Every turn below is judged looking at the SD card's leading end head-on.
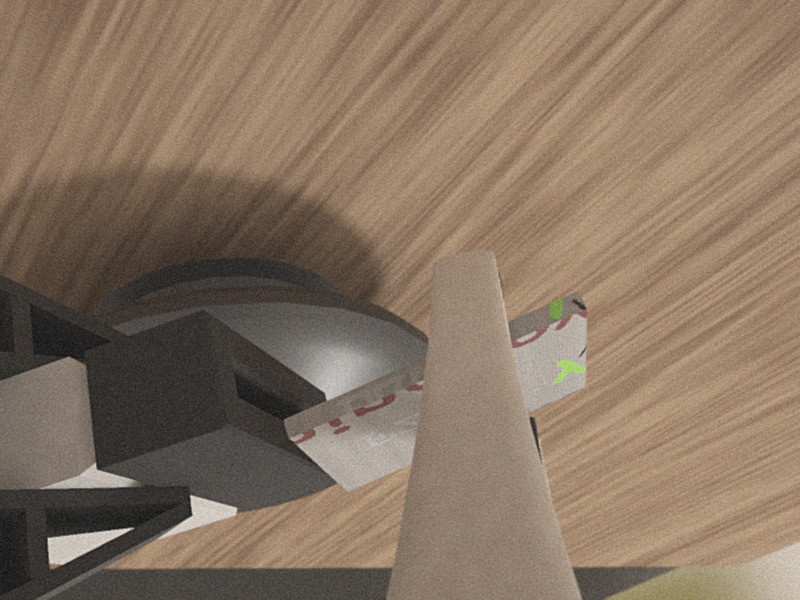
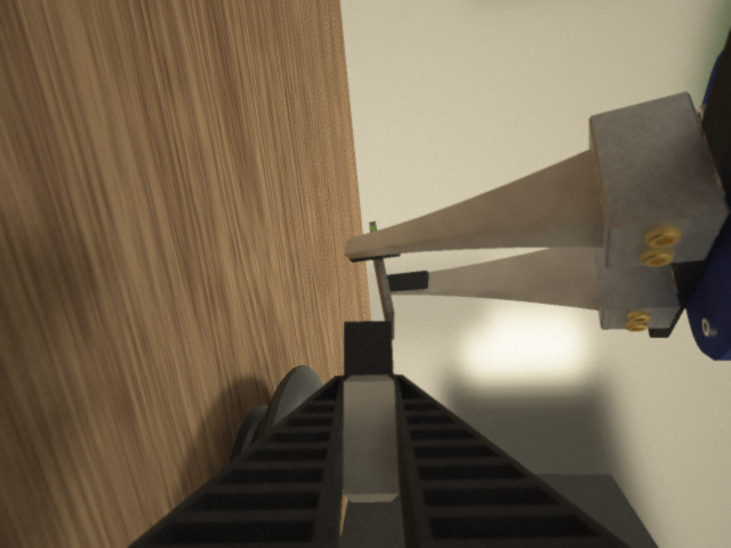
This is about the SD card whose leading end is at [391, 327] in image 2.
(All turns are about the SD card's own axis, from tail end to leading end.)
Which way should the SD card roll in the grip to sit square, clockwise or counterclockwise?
Counterclockwise
